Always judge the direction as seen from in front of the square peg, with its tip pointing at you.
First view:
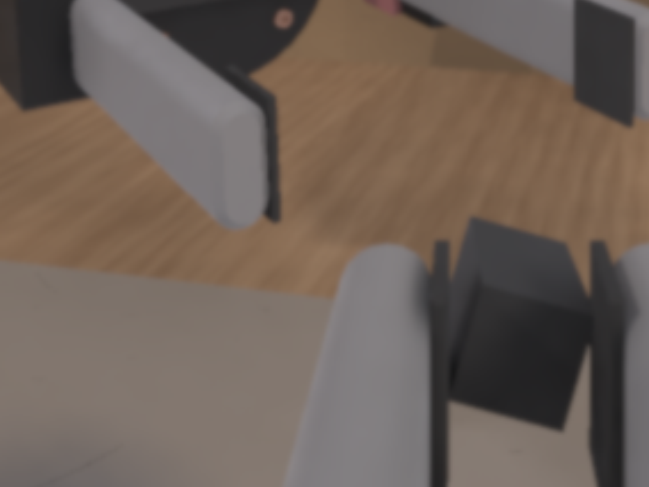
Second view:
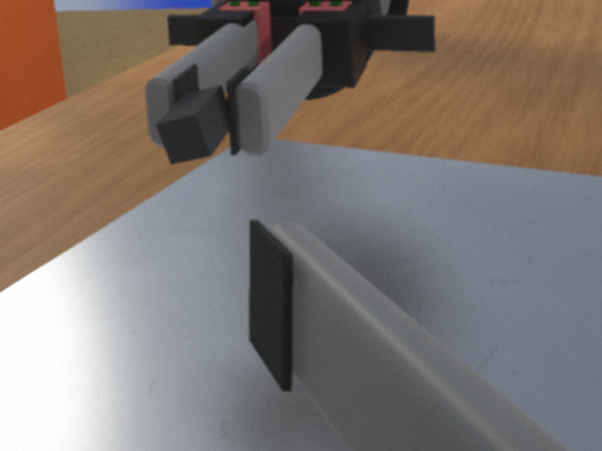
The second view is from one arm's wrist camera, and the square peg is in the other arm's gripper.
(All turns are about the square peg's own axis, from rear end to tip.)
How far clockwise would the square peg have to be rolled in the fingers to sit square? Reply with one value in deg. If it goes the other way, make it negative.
+17
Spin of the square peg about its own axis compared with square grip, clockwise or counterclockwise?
counterclockwise
